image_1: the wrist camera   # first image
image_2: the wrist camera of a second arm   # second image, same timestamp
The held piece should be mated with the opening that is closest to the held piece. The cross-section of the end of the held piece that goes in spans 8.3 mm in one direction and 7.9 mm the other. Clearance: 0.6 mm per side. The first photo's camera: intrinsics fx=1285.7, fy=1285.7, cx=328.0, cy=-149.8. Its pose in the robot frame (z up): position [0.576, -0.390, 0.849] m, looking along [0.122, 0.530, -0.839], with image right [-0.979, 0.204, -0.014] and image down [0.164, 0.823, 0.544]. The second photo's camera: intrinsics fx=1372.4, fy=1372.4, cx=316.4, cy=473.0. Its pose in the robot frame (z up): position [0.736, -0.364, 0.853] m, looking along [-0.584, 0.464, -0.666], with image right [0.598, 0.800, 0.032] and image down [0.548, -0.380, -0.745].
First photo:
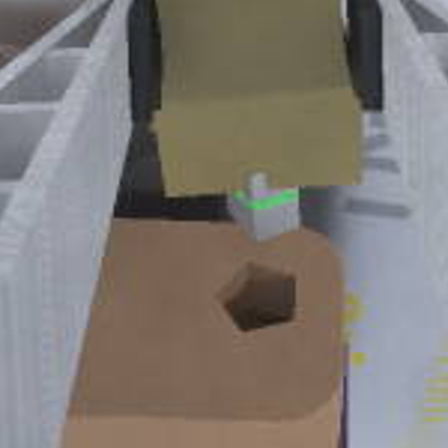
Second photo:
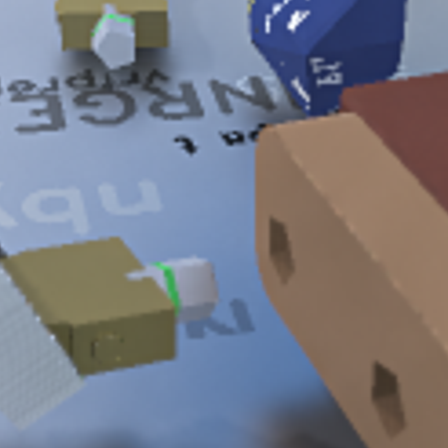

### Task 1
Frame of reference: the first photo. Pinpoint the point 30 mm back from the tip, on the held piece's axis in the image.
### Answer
[252, 21]
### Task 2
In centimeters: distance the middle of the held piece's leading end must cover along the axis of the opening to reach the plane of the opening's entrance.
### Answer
1.01 cm
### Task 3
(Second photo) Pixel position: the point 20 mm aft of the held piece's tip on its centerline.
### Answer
[62, 310]
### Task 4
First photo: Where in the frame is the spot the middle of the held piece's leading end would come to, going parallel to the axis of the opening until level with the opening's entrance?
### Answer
[266, 270]
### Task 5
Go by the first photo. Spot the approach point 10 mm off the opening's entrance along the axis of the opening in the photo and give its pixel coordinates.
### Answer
[260, 237]
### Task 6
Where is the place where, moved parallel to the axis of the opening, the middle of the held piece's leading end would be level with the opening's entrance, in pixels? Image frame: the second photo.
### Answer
[278, 271]
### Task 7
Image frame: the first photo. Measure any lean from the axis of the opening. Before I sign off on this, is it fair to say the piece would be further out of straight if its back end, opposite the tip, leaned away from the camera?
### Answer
No
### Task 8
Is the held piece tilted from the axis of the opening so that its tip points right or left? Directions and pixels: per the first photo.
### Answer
Right
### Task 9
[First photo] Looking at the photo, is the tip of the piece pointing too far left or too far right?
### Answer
It's pointing too far right.
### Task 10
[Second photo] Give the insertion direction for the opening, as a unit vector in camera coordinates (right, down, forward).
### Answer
[0.92, -0.23, 0.31]
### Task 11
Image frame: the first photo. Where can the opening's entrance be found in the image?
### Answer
[259, 296]
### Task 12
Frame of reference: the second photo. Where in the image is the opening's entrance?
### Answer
[280, 250]
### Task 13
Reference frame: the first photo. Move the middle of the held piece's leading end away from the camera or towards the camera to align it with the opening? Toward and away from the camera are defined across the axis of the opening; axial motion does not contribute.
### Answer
Towards
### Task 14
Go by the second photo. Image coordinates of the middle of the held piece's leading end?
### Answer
[207, 285]
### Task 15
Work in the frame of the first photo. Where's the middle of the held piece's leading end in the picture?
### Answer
[267, 211]
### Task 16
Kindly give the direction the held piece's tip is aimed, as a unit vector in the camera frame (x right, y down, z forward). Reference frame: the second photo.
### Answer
[0.89, -0.21, 0.40]
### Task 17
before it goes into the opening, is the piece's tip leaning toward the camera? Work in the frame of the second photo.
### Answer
no
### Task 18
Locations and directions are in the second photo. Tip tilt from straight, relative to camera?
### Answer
5° away from the camera.
